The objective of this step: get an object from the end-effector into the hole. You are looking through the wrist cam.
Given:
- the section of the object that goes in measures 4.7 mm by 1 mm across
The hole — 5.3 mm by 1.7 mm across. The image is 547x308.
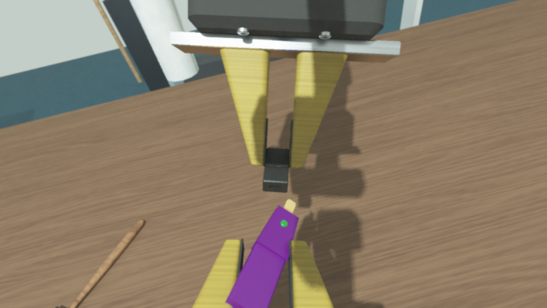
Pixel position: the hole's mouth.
(275, 187)

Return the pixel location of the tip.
(292, 201)

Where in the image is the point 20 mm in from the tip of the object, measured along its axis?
(277, 234)

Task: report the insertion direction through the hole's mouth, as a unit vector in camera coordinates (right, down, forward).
[0.06, -0.68, 0.73]

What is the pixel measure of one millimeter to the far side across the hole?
1.4

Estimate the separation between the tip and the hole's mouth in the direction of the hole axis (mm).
2.7 mm

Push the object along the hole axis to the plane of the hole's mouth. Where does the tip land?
(292, 196)

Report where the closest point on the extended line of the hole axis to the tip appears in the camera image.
(274, 192)

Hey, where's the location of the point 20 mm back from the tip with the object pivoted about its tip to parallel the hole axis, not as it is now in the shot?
(291, 241)

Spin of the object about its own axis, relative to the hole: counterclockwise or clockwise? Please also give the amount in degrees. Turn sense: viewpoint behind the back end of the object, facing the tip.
Hard to tell from this view: probably between 38° clockwise and 2° clockwise. A closer look or another angle would help.

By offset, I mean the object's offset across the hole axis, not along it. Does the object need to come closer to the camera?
Yes.

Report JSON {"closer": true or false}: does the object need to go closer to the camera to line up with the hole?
{"closer": true}

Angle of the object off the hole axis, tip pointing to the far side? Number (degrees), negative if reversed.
8

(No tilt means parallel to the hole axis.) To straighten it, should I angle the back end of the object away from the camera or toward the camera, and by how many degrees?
Away from the camera, 8 degrees

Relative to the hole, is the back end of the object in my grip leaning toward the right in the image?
No

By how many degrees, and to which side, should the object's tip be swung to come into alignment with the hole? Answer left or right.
17 degrees, left

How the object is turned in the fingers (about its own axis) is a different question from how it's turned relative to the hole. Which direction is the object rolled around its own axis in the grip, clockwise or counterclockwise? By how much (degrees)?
Can't tell exactly from this view: probably between 51° clockwise and 15° clockwise. A closer look or another angle would help.

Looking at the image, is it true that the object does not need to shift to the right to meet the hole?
Yes

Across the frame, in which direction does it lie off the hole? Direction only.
right
